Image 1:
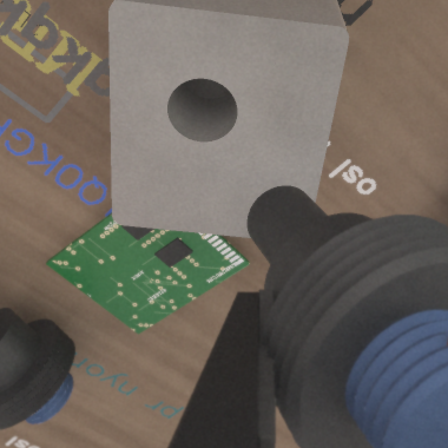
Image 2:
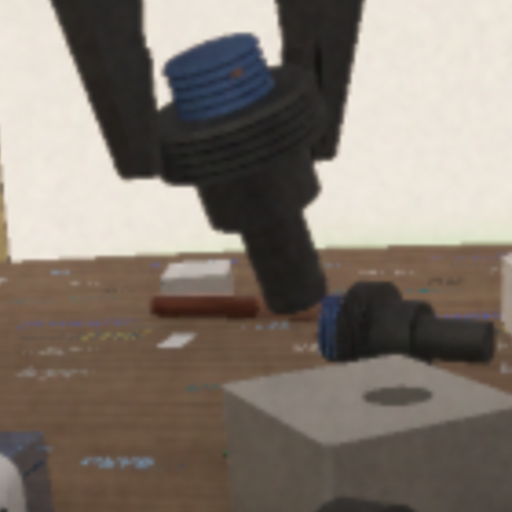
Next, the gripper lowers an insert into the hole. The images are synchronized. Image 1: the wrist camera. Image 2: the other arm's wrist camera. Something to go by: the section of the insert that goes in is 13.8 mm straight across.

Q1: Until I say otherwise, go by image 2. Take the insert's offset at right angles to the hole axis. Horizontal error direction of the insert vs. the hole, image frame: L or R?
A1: L
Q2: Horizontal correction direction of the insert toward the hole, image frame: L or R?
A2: R
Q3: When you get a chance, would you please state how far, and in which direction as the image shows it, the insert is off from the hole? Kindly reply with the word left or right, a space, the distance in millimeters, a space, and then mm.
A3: left 20 mm
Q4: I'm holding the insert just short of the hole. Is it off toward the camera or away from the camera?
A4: It's off away from the camera.
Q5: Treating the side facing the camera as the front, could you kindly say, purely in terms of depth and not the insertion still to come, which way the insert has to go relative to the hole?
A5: Toward the front
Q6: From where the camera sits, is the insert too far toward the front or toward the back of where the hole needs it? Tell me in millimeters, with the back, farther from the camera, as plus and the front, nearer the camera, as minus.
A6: +1 mm
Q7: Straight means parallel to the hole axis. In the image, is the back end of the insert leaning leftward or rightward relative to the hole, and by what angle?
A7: Leftward, 14°
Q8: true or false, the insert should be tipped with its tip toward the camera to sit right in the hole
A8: true
